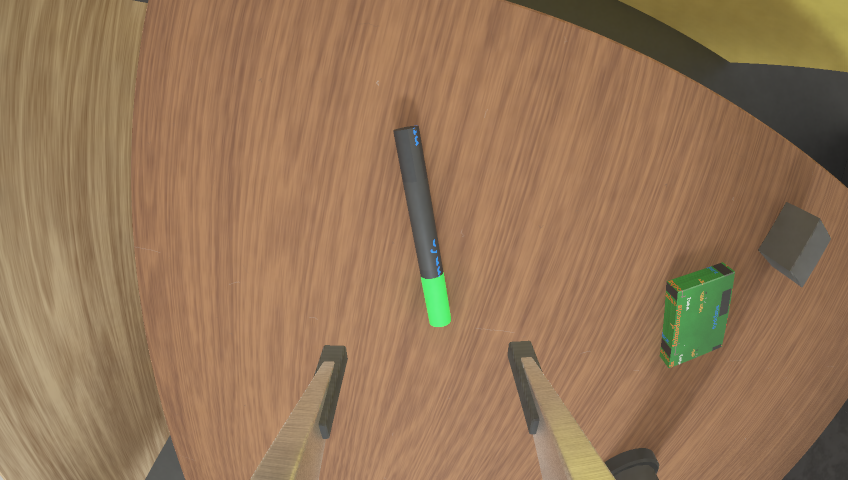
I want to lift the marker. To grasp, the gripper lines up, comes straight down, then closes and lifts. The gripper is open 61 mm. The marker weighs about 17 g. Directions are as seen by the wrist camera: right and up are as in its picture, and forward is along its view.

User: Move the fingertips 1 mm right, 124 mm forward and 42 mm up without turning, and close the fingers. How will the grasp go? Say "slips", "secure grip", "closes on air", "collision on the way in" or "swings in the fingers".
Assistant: secure grip

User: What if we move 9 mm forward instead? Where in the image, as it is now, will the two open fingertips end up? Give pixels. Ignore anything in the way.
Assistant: [351, 346] and [503, 343]

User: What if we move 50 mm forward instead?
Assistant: [365, 324] and [487, 322]
